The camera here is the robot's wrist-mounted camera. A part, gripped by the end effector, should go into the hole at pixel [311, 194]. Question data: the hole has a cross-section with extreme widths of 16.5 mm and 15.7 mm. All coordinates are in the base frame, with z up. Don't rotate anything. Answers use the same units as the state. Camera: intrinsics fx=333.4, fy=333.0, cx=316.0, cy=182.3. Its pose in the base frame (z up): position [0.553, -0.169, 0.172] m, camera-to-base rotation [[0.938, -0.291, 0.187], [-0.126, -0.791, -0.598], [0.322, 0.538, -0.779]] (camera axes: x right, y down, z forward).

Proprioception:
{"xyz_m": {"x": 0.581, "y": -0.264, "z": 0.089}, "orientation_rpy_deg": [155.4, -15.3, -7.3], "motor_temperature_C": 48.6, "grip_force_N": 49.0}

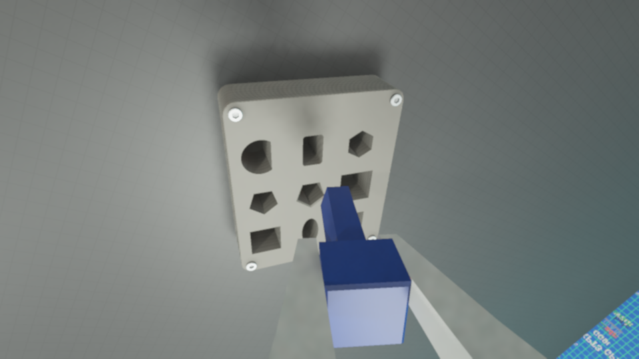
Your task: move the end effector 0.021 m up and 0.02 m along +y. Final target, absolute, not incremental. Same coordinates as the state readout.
{"x": 0.581, "y": -0.244, "z": 0.110}
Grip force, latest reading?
49.0 N
